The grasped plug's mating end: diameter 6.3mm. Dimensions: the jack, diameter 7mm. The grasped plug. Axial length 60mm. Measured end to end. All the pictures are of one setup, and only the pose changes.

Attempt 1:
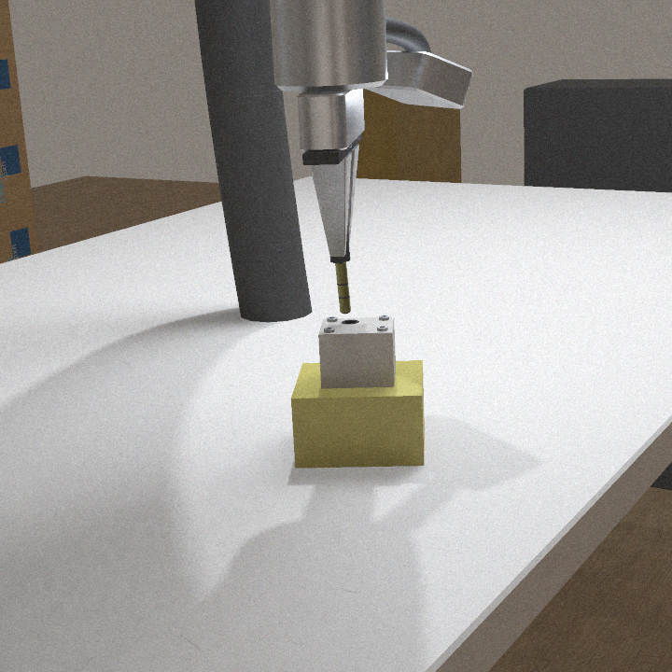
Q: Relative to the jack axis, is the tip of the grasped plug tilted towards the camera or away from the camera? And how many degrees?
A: 0°
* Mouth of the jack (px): (350, 322)
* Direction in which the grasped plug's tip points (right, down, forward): [0.10, 0.95, 0.28]

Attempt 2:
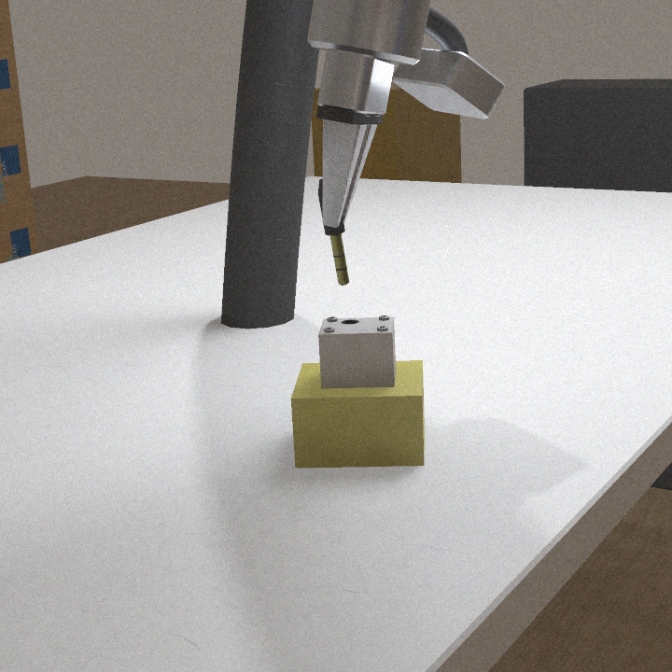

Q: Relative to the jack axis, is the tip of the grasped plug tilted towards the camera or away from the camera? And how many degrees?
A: Away, 5°
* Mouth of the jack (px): (350, 322)
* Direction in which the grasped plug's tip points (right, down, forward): [0.16, 0.92, 0.35]

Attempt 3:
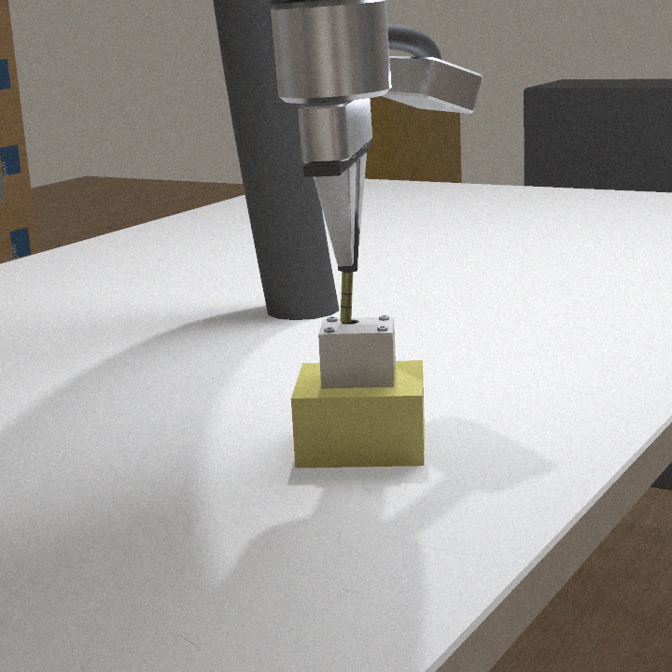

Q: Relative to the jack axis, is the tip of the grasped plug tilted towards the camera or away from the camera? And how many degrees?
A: Towards, 1°
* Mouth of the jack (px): (350, 322)
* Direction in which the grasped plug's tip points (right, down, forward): [-0.03, 0.96, 0.26]

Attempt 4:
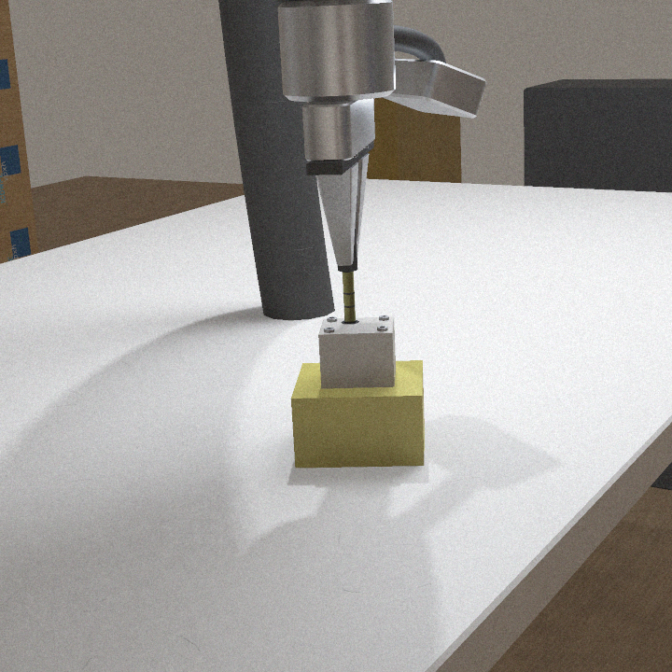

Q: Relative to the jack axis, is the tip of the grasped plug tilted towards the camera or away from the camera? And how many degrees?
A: 0°
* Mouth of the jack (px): (350, 322)
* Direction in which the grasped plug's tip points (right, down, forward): [0.05, 0.96, 0.28]

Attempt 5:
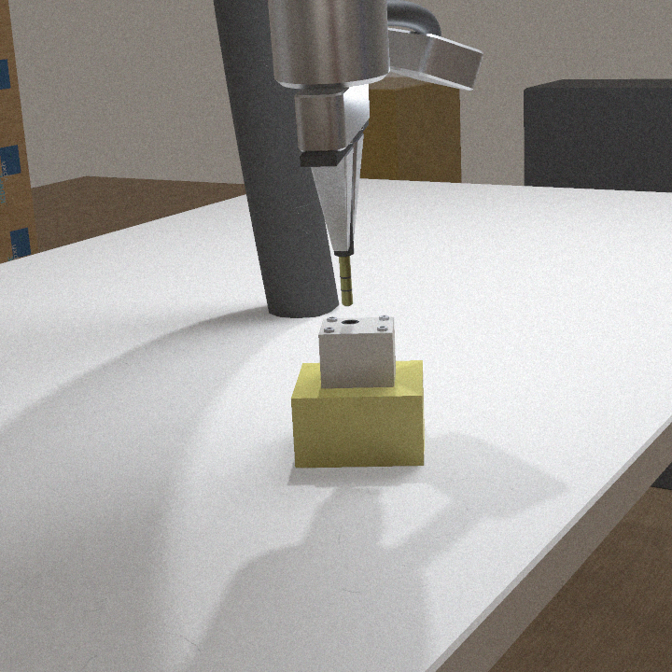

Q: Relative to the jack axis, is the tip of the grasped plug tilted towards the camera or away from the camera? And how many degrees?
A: Away, 5°
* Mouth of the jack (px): (350, 322)
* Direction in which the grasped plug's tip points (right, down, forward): [0.06, 0.93, 0.36]

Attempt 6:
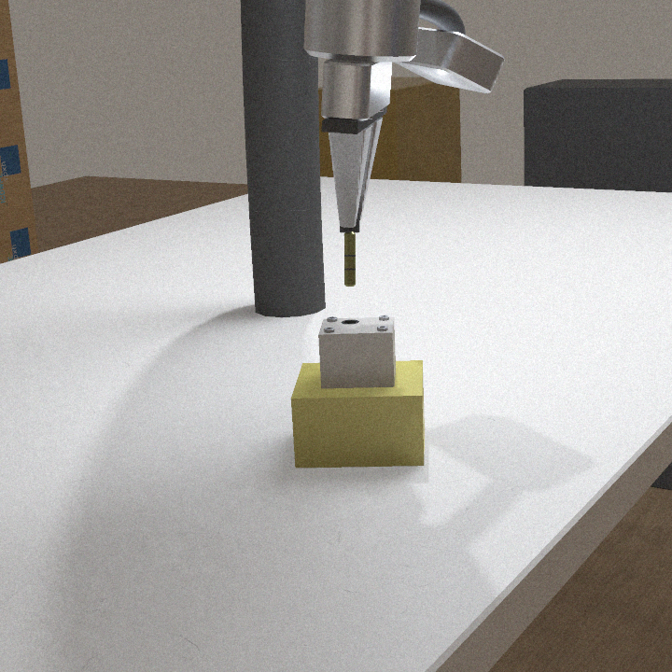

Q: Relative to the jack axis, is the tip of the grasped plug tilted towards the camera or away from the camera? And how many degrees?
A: Towards, 15°
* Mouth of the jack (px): (350, 322)
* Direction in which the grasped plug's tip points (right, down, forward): [0.01, 1.00, 0.02]

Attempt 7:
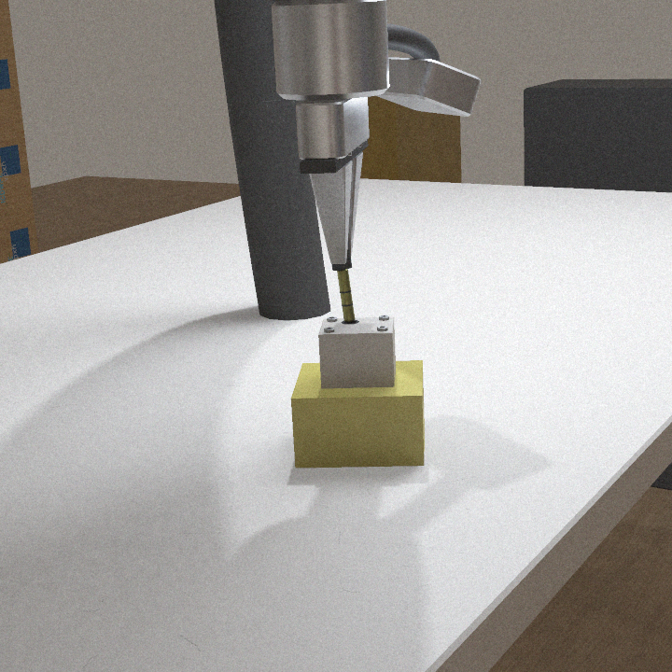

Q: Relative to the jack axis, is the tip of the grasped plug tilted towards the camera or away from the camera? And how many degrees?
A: Towards, 4°
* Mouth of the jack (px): (350, 322)
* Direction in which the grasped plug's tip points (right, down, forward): [0.14, 0.97, 0.21]

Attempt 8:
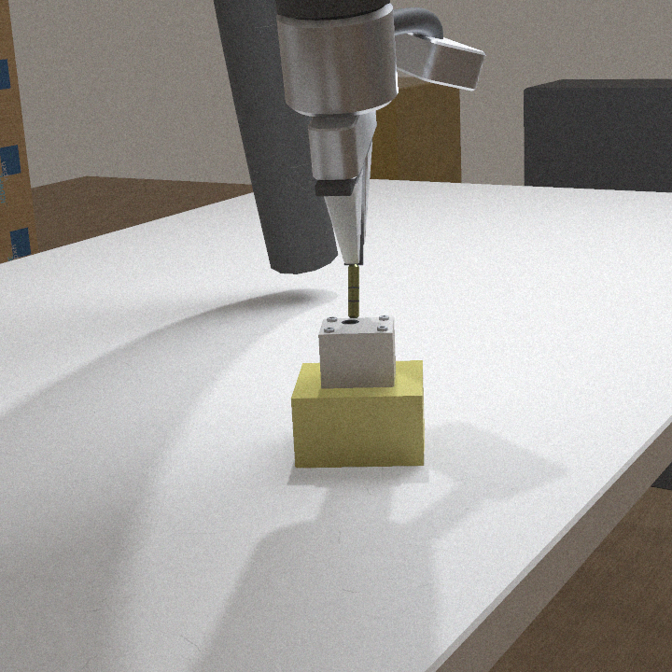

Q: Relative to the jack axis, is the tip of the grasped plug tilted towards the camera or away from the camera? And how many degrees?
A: Towards, 18°
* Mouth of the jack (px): (350, 322)
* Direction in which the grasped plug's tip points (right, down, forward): [0.00, 1.00, -0.02]
